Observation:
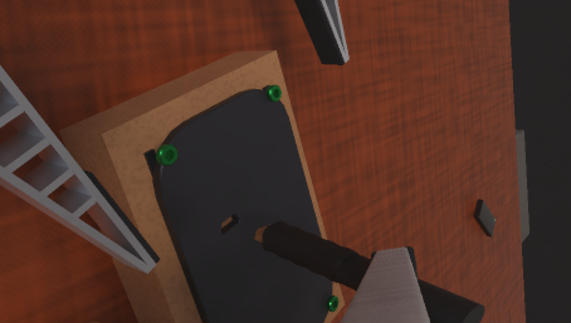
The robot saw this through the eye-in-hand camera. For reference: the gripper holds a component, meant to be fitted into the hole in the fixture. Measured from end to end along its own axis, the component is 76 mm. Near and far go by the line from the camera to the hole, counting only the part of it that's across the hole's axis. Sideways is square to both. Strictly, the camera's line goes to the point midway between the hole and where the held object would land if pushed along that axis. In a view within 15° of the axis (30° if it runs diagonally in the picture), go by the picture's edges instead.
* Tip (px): (263, 231)
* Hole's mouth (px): (230, 223)
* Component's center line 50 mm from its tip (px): (386, 284)
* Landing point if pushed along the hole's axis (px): (220, 223)
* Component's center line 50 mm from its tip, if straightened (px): (396, 255)
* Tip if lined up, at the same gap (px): (273, 231)

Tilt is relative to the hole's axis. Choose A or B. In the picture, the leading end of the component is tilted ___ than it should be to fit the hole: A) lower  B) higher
B

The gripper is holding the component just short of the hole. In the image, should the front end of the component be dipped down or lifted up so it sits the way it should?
down

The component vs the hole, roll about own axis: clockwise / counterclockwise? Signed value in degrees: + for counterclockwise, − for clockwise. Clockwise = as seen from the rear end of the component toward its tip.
-16

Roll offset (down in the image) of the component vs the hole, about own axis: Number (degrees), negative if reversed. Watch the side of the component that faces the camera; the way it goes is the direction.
-16

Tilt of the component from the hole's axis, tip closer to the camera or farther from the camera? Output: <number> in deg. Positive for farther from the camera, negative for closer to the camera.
2

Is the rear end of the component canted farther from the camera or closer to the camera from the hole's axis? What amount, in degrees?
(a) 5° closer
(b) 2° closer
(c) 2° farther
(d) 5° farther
b

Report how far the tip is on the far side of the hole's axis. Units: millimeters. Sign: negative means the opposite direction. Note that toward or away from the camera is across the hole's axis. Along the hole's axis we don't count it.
-4.4

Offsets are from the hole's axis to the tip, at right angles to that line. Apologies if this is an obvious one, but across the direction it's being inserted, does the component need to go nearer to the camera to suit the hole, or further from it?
further
